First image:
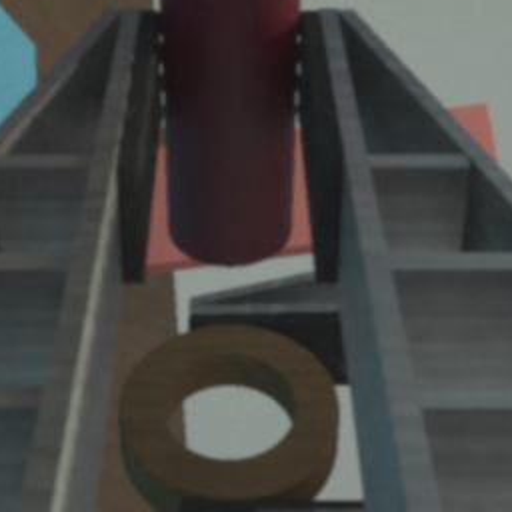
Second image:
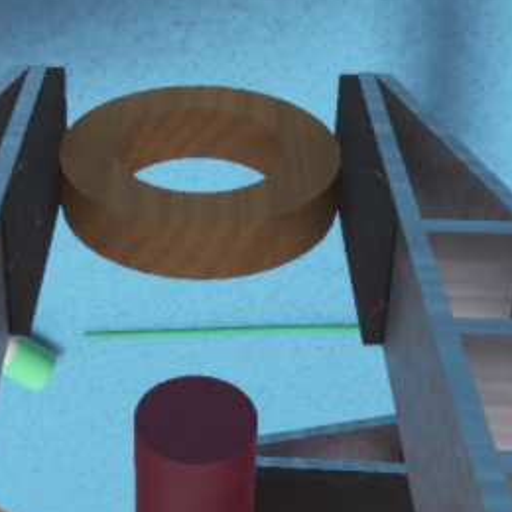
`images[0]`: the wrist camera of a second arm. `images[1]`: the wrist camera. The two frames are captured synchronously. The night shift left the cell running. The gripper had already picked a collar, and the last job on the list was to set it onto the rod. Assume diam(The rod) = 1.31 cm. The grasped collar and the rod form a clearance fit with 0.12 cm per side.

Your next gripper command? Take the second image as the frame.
It's lined up and straight, so push it straight on.
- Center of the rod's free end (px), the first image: (230, 224)
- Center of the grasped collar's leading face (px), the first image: (229, 403)
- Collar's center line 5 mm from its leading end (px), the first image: (229, 432)
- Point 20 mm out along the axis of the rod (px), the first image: (230, 361)
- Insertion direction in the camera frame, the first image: [0.00, -0.87, -0.50]
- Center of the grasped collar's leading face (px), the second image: (199, 199)
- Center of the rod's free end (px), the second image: (196, 417)
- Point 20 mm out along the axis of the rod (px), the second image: (199, 260)
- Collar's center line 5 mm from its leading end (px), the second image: (199, 153)
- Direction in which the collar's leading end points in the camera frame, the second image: [-0.01, 0.90, 0.44]
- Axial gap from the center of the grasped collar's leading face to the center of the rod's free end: 27 mm
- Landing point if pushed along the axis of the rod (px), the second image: (194, 416)
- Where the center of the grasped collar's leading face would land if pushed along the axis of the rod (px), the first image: (228, 224)

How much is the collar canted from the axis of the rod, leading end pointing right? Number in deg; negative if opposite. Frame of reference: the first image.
0.0
